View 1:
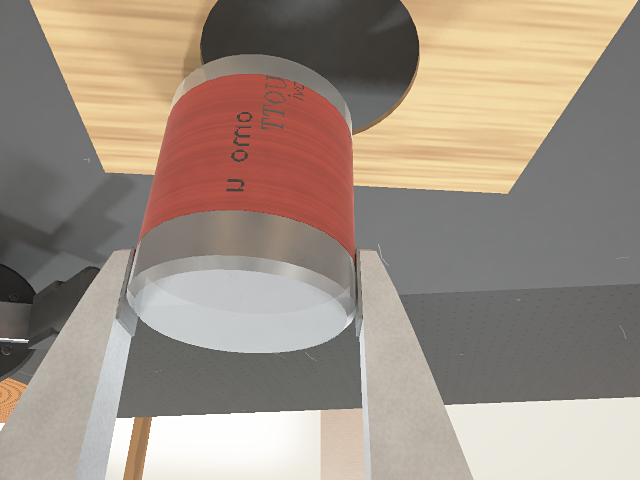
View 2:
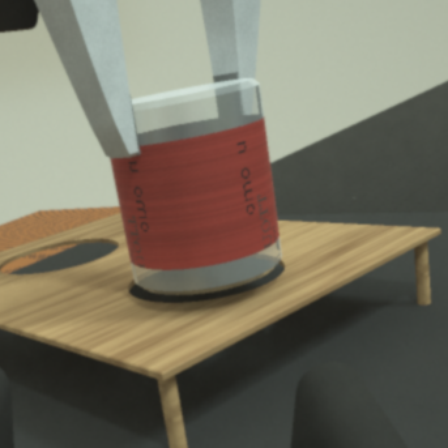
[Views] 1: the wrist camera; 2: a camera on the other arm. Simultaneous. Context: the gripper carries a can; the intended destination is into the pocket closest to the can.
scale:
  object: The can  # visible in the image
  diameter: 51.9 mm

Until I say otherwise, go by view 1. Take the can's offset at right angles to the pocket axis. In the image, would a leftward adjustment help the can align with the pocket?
No
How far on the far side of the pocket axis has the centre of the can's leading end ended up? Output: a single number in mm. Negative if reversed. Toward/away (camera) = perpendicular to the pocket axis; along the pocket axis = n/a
15.3
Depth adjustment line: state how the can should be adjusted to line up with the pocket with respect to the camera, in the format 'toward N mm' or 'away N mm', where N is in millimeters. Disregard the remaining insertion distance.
toward 15.3 mm
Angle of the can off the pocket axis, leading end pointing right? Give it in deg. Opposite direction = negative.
1
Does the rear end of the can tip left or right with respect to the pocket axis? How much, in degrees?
left, 1°
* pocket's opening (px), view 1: (310, 67)
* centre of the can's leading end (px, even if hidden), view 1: (263, 123)
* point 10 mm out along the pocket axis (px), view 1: (310, 92)
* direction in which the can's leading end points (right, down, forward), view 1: [0.02, -0.85, 0.52]
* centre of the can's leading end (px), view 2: (207, 270)
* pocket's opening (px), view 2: (205, 275)
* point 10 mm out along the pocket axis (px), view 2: (201, 250)
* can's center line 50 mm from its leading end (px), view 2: (184, 127)
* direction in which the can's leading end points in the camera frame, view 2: [0.19, 0.94, 0.30]
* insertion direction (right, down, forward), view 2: [0.17, 0.94, 0.29]
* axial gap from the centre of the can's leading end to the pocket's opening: 7.4 mm
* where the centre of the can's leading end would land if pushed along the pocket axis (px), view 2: (210, 290)
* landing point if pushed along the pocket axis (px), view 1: (264, 105)
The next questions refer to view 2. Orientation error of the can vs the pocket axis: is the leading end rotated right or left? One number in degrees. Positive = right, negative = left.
1
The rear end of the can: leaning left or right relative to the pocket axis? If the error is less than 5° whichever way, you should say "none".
none
